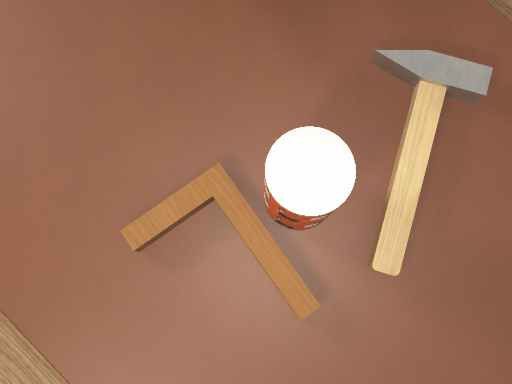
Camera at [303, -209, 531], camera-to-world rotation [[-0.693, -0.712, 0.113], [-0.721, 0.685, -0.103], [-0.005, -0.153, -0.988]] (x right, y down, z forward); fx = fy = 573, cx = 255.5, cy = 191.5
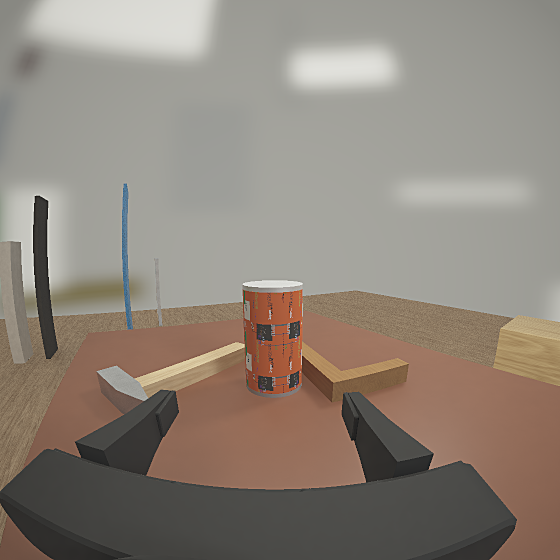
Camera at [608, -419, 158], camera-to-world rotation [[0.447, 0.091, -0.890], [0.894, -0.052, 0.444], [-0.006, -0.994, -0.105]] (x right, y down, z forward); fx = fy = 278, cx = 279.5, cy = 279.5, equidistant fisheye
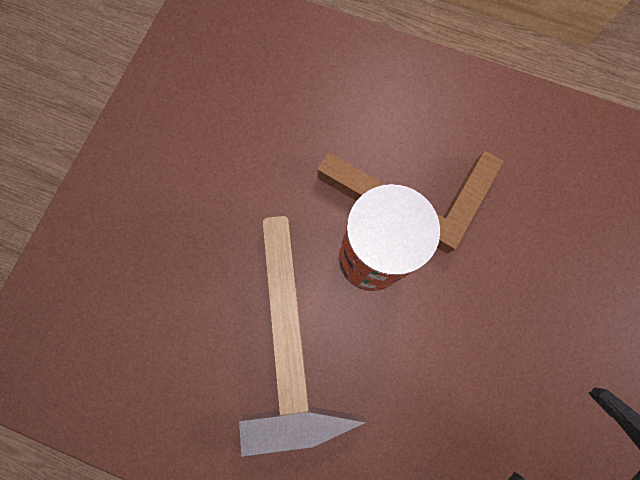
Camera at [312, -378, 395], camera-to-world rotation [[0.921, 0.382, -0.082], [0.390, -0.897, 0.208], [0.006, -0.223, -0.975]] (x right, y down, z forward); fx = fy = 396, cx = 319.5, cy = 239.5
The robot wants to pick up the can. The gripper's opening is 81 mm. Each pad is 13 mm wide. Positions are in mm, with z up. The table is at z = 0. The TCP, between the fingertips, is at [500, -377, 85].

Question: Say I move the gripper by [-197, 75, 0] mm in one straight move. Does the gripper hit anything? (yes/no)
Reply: yes

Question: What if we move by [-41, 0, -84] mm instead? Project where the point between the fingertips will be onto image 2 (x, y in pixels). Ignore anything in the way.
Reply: [241, 470]

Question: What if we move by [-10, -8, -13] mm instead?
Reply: [237, 420]

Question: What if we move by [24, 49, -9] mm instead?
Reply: [367, 415]
